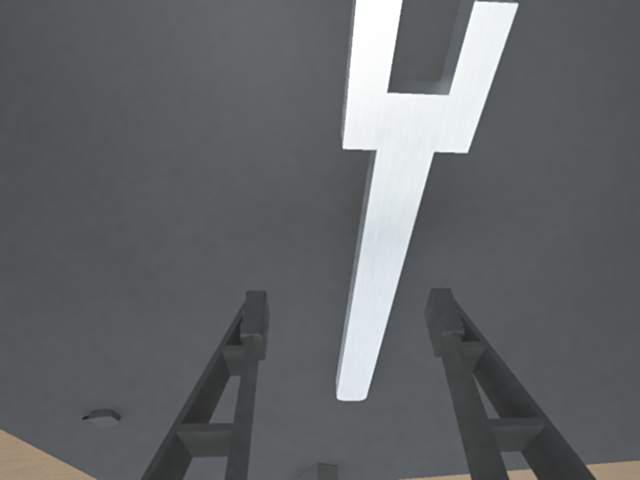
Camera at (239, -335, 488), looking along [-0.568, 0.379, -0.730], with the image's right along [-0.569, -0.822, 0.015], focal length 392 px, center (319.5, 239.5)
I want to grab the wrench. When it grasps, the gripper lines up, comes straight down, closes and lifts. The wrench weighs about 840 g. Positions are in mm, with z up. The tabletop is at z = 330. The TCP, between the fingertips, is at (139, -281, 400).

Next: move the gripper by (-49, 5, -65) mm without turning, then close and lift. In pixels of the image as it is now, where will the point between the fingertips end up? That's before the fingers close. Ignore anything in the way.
(378, 256)

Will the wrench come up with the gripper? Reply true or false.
true
